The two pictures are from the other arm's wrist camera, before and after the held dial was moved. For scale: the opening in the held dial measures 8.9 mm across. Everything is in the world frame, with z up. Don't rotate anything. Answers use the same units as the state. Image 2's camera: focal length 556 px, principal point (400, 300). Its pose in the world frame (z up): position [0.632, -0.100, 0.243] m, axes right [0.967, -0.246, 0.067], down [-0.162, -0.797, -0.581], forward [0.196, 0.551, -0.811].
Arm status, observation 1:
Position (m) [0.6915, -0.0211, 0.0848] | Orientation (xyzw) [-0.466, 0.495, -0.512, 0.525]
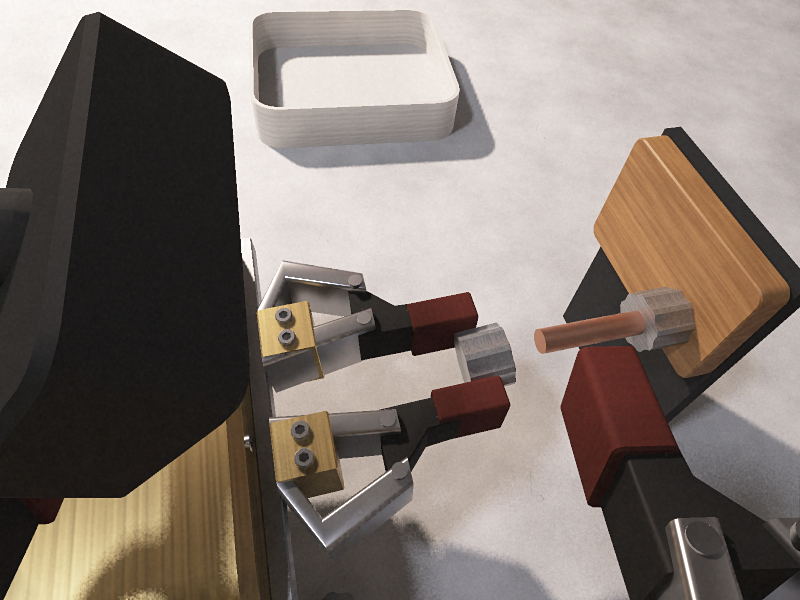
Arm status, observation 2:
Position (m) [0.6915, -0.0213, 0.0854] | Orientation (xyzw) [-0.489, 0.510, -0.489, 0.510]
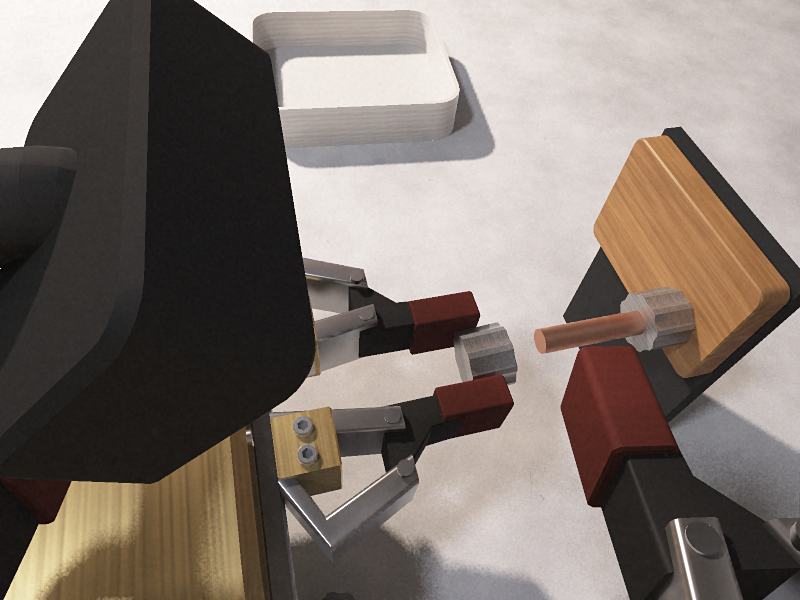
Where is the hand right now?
[0.6915, -0.0213, 0.0854]
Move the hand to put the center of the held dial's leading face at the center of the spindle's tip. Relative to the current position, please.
[0.0130, 0.0016, 0.0004]
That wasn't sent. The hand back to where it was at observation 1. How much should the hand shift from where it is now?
[0.0000, 0.0002, -0.0006]
